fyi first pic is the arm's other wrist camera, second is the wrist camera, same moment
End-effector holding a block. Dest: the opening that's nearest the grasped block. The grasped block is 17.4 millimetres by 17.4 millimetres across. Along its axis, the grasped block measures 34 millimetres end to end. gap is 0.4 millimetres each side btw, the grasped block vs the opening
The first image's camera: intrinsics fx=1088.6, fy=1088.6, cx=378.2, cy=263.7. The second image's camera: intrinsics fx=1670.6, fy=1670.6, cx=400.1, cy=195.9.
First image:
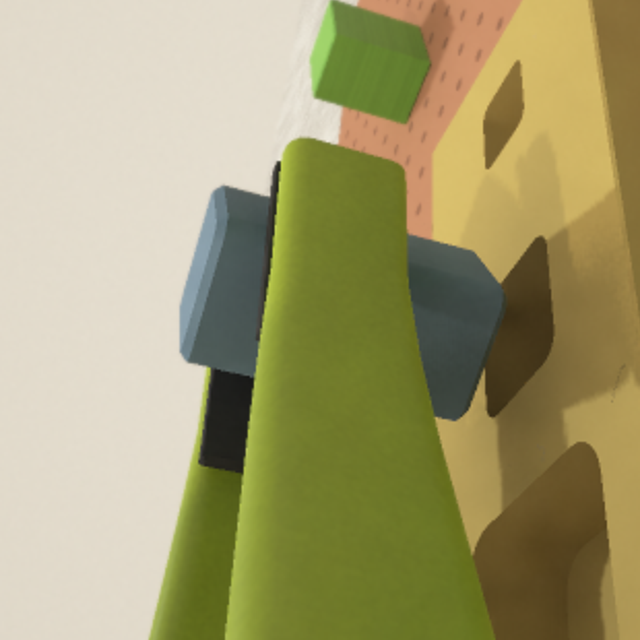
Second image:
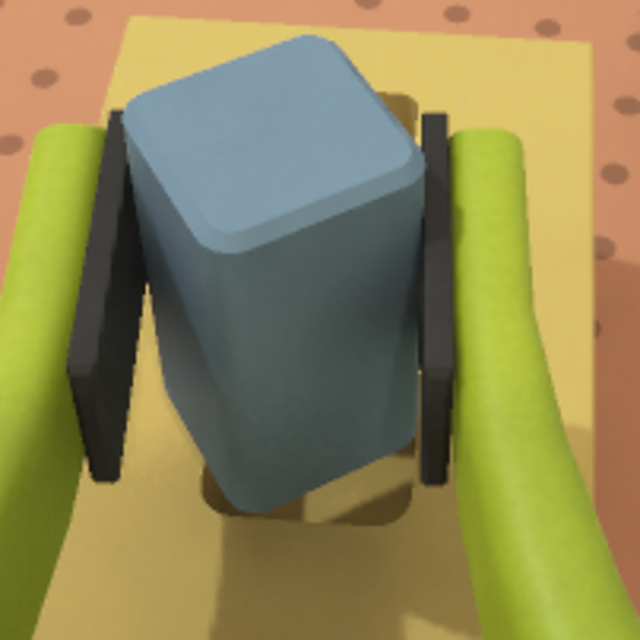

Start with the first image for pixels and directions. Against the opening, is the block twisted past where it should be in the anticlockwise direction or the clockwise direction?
anticlockwise
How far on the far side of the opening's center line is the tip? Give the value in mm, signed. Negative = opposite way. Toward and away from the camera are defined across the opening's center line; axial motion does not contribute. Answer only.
0
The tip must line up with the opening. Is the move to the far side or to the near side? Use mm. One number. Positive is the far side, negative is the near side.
0
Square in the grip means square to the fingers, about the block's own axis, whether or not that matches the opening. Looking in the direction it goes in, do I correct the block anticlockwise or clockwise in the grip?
clockwise
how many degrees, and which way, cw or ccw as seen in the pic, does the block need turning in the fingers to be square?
29.5° cw
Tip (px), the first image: (470, 334)
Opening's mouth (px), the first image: (515, 326)
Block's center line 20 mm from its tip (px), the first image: (313, 296)
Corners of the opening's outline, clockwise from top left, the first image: (545, 225), (556, 349), (486, 427), (482, 308)
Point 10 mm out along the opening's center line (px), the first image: (440, 308)
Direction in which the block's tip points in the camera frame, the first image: [0.94, 0.24, 0.25]
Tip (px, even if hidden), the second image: (289, 409)
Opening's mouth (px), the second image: (313, 432)
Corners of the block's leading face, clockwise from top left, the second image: (169, 380), (327, 313), (413, 439), (247, 515)
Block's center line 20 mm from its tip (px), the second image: (279, 256)
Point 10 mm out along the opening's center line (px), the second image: (310, 363)
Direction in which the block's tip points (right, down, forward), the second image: [-0.01, 0.68, 0.73]
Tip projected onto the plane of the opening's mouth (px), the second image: (292, 445)
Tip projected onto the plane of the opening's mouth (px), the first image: (510, 344)
